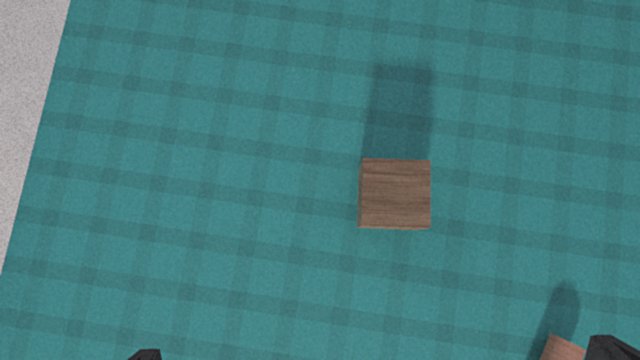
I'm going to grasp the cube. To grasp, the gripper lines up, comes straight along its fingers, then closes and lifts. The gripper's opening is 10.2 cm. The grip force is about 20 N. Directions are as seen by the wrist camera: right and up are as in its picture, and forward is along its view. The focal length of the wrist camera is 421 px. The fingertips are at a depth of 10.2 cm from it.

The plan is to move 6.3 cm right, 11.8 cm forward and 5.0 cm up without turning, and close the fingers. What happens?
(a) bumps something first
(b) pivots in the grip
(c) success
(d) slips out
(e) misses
a

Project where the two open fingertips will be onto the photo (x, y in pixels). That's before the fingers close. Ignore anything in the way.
(367, 171) and (564, 164)

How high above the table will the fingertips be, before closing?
1.3 cm
